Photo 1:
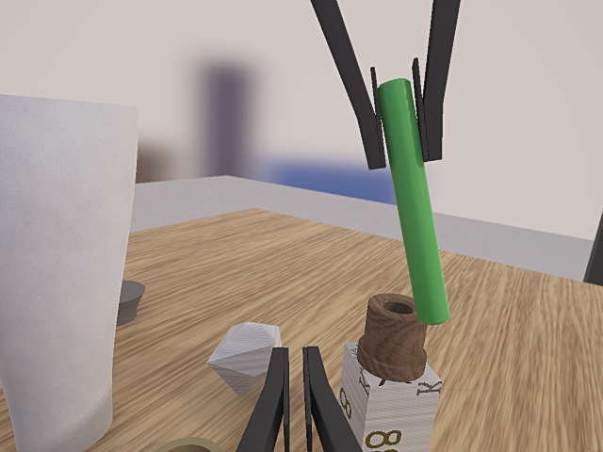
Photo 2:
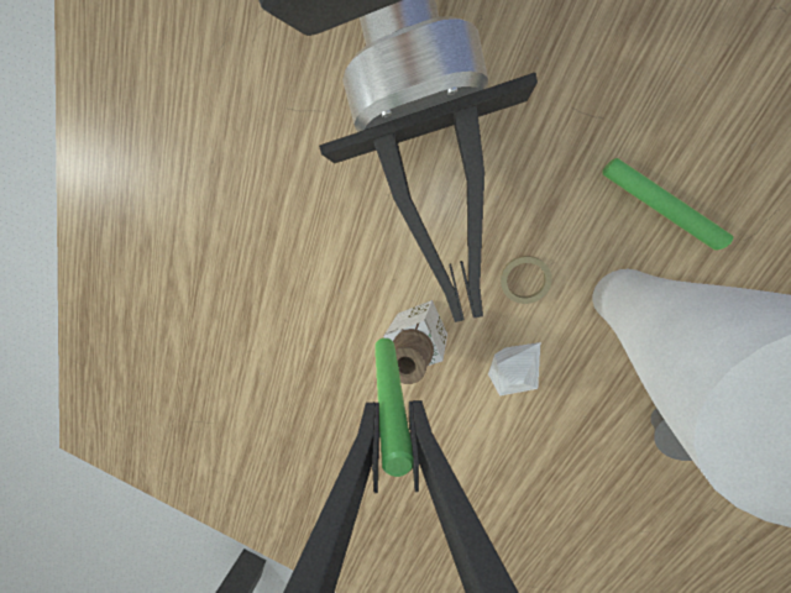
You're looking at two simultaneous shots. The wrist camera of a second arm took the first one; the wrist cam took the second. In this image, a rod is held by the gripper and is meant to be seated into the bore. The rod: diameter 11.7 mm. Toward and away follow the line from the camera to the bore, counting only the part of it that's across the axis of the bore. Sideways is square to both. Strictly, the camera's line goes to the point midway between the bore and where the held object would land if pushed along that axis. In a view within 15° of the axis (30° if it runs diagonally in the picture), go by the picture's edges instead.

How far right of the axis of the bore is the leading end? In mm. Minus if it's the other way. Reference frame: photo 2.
-17
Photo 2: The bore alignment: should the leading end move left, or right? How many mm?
right, 17 mm
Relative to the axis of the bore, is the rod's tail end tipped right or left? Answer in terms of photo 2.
right
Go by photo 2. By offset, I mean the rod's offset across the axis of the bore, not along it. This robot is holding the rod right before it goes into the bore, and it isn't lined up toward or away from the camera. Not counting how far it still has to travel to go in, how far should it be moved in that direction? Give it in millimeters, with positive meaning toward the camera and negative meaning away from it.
-8 mm
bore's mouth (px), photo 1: (398, 305)
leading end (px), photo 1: (433, 320)
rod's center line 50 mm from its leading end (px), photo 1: (410, 188)
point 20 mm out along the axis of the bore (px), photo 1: (405, 260)
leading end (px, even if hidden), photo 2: (384, 345)
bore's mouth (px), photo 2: (405, 366)
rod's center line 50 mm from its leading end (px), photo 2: (390, 398)
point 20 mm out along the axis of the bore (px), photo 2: (399, 383)
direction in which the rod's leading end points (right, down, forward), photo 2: [-0.09, -0.35, 0.93]
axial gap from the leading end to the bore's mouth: 3 mm
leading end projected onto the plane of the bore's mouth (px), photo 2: (385, 343)
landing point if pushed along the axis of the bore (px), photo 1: (432, 327)
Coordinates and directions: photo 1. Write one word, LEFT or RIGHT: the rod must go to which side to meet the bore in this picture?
LEFT
